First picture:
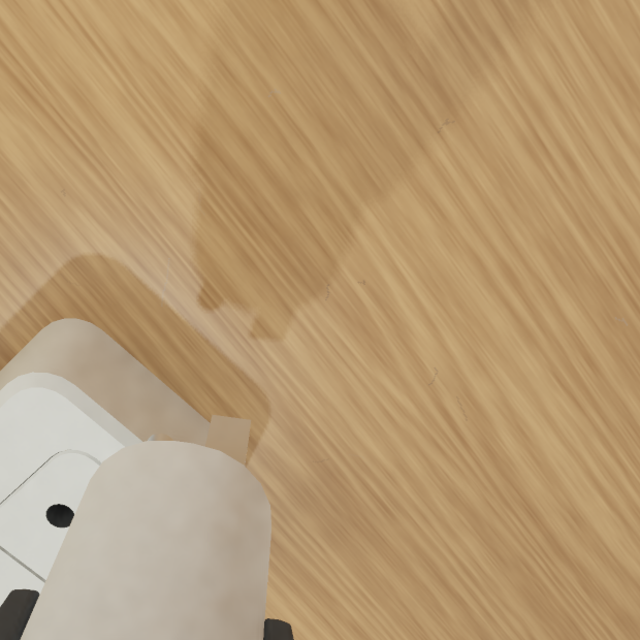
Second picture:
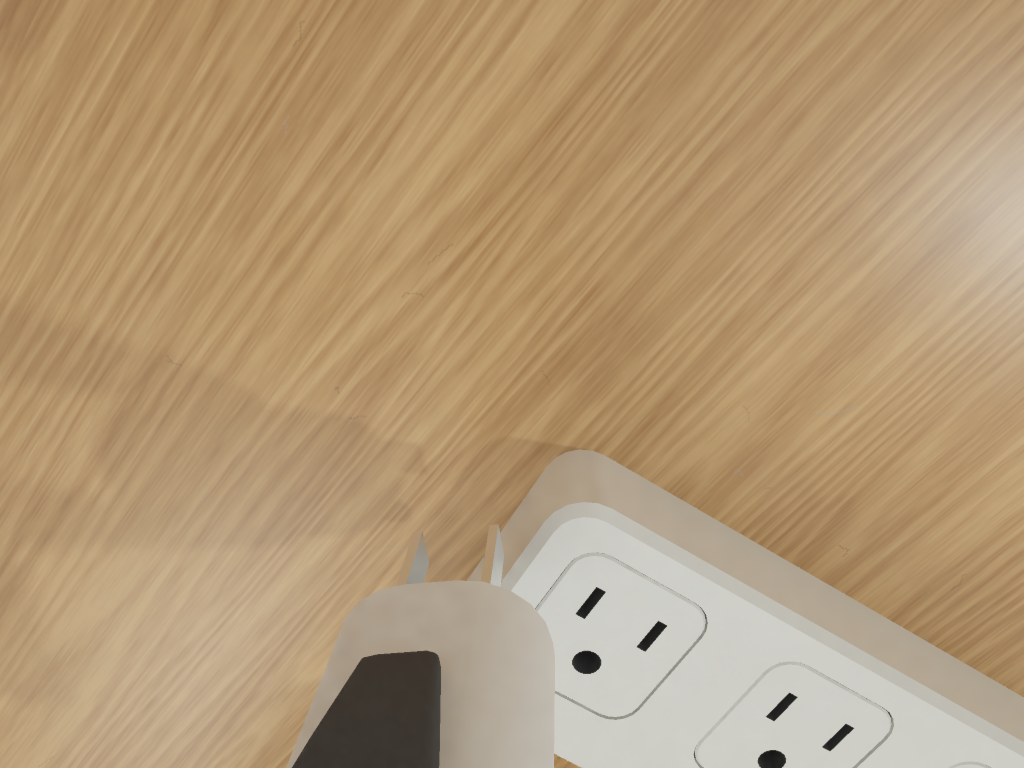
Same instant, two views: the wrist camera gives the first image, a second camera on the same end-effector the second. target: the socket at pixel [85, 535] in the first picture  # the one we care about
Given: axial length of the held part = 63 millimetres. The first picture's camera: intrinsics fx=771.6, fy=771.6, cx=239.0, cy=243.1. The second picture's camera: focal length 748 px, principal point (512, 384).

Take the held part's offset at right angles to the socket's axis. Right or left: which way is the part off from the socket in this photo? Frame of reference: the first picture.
It's off to the right.
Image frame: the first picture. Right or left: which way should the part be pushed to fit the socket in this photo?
It should be pushed to the left.
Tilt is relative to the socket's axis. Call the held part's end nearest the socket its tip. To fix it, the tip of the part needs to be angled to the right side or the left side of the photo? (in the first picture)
It needs to be angled to the left side.
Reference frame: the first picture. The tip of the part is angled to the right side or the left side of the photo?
It is angled to the right side.
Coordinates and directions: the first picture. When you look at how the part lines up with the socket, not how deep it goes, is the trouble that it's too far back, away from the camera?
No
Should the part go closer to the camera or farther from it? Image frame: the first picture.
Farther
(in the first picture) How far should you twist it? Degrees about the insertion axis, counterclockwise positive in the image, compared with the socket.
-39
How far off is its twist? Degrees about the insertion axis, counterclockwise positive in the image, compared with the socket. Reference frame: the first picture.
+39
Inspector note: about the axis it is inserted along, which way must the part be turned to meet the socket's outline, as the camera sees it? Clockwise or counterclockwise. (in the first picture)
clockwise
